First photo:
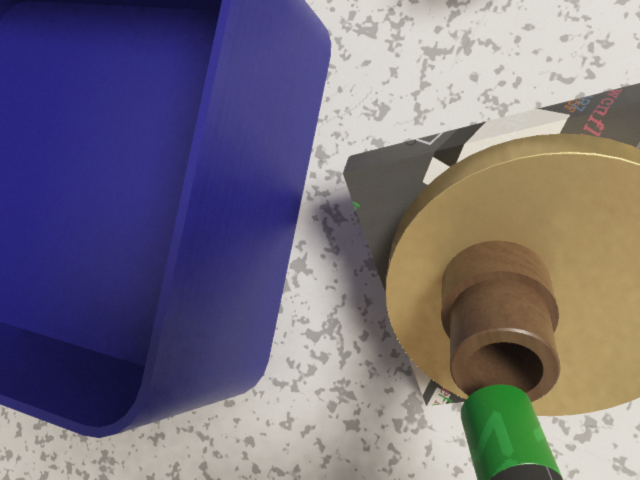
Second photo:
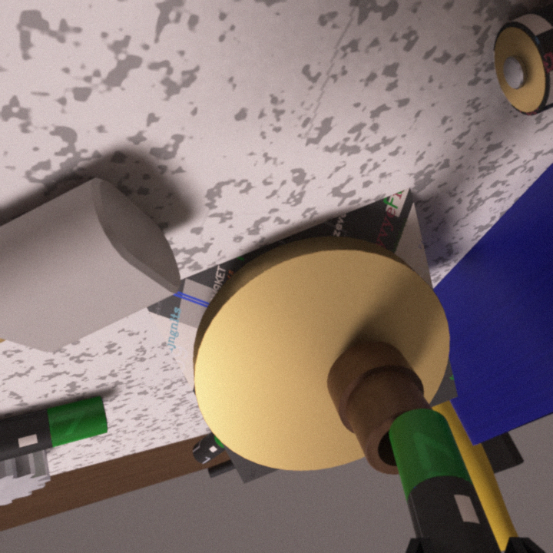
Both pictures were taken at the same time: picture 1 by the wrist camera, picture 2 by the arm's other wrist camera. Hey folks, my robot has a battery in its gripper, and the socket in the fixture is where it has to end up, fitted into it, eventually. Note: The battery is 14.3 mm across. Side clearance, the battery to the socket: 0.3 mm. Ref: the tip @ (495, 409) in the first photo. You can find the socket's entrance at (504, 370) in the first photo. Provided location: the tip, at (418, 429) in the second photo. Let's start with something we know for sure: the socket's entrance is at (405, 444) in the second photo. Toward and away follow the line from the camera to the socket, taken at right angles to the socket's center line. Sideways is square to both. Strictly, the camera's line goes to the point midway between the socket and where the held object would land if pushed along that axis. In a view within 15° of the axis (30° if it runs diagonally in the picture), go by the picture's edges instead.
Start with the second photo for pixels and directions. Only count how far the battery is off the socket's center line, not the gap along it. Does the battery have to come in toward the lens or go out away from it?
out
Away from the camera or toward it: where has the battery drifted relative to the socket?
Toward it
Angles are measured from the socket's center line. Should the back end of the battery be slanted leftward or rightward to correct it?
It should be slanted rightward.
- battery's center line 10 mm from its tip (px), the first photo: (508, 449)
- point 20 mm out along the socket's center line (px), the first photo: (512, 452)
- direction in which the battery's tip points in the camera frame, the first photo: [0.00, -0.48, 0.88]
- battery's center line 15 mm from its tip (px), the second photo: (435, 481)
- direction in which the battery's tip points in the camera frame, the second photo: [0.00, -0.48, 0.88]
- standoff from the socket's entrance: 3.5 mm
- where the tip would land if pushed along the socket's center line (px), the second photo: (412, 420)
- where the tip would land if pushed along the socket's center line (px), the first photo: (494, 397)
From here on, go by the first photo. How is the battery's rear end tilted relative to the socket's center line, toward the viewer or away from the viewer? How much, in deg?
1 degree toward
